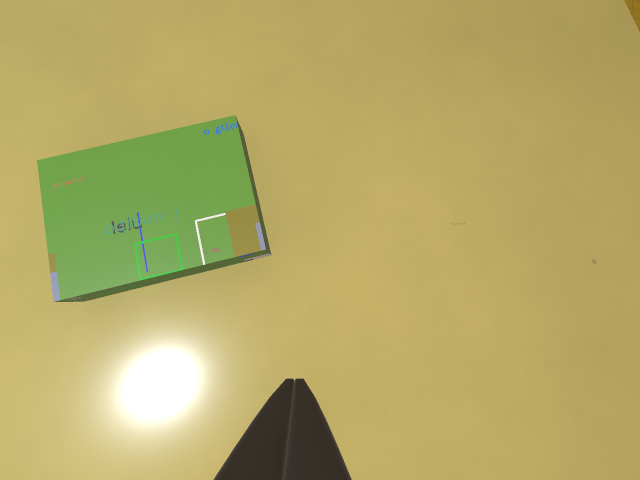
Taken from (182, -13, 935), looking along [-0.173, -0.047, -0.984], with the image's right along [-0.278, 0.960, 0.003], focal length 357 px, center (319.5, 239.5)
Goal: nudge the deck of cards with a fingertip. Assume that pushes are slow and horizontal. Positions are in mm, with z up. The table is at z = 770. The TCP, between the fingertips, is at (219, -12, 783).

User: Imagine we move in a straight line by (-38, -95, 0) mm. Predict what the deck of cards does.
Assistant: It slides, and turns clockwise by about 30° (seen from above).
